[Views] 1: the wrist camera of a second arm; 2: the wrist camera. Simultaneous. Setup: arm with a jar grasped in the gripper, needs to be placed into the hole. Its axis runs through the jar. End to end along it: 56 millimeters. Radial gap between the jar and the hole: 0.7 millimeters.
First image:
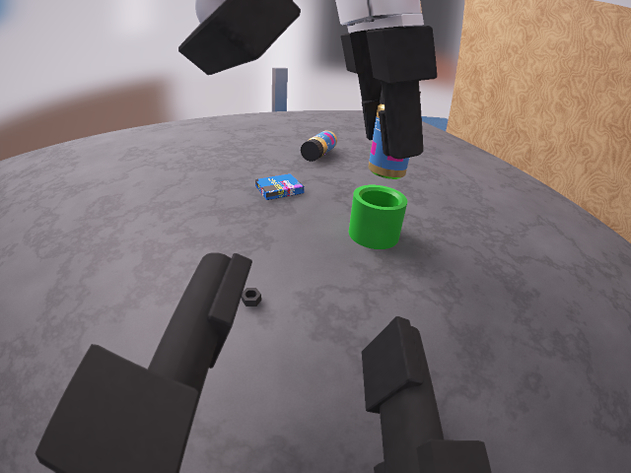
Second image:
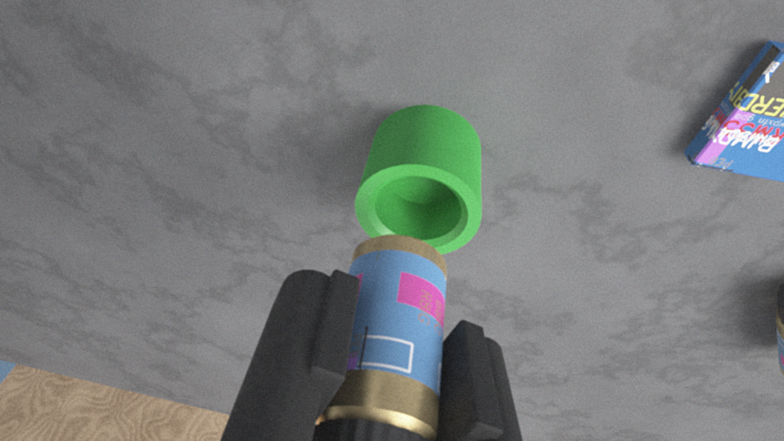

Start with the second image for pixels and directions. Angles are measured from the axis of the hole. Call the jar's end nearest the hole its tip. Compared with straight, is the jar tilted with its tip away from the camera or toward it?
It's tilted with its tip toward the camera.
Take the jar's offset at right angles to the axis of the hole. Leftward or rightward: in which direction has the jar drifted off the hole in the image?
Leftward
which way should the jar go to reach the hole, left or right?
right
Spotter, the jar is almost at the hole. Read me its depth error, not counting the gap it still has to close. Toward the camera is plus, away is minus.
+1.0 mm
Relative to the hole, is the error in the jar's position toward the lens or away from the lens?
Toward the lens
